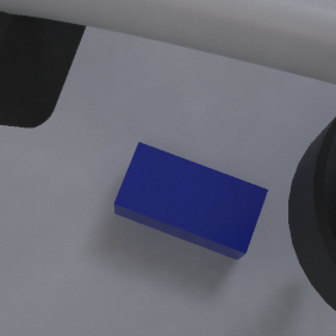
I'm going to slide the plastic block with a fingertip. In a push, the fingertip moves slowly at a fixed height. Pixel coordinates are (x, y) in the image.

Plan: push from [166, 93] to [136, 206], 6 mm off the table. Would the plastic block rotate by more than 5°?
Yes.
